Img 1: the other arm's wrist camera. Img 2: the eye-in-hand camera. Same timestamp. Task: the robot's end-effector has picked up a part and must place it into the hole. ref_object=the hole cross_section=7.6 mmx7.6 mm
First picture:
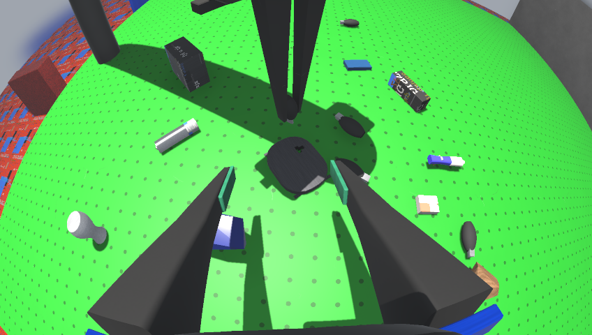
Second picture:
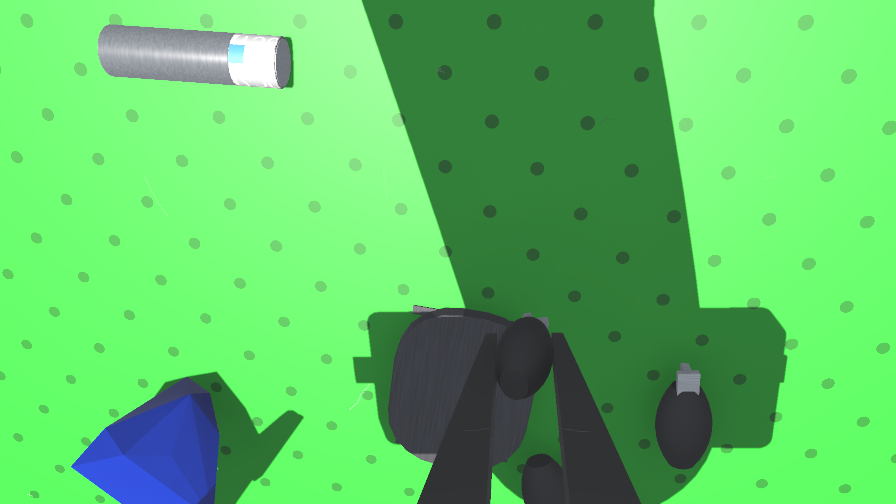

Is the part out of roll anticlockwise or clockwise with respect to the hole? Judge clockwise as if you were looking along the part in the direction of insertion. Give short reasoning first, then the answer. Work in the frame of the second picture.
Across its tip, its midline runs from x=526, y=323 to x=548, y=320
Matched to the hole, that would run from x=526, y=318 to x=548, y=324
So it's rolled about 24° anticlockwise
=> anticlockwise
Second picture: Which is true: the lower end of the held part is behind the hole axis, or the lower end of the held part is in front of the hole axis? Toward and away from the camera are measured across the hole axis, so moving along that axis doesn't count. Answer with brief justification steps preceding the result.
The second picture: tip at x=537, y=321, hole at x=499, y=374
The first picture: tip at x=291, y=120, hole at x=300, y=148
Let g be the gap along the axis, d the offset away from the second picture's camera, and s the offset to the right in the second picture
s ≈ 11.6 mm
In the second picture it looks -15.9 mm out along the axis: 0.53 g + 0.85 d - 0.04 s = -15.9
In the first picture it looks 26.6 mm out along the axis: 0.57 g - 0.54 d + 0.62 s = 26.6
Solving: g = 10.6 mm, d = -24.8 mm
=> in front
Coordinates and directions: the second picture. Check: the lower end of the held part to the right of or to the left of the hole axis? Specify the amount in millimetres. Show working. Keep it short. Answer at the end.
Tip at x=537, y=321, hole at x=499, y=374
Gap along the axis ≈ 10.6 mm
Pushed straight in, it lands at x=536, y=305
Its miss has a component of 36.8 px to the right
Scale that way ≈ 3.17 px/mm
Offset = 36.8 / 3.17 = 11.6 mm
=> right, 11.6 mm
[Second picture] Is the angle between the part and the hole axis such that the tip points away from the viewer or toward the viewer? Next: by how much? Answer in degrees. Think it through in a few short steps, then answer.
Tip at x=537, y=321
30 mm back along its center line: x=518, y=372
If it were straight, that would be at x=540, y=376
The difference has a component of 2.2 px toward the viewer
At about 3.4 px/mm, that's 2.2 / 3.4 = 0.6 mm
Its rear end leans asin(0.6 / 30) = 1° that way, so its tip points away from the viewer
=> away, 1 deg
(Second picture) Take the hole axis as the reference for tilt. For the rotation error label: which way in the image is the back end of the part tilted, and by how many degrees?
Left, 11°
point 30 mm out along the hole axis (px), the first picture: x=301, y=128
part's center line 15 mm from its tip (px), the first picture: x=289, y=111
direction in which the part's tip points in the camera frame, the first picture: [0.11, 0.39, 0.91]
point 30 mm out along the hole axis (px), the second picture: x=497, y=430
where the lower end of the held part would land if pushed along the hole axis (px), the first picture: x=291, y=127
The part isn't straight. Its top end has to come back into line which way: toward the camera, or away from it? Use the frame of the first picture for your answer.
away
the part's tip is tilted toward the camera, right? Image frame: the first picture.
no
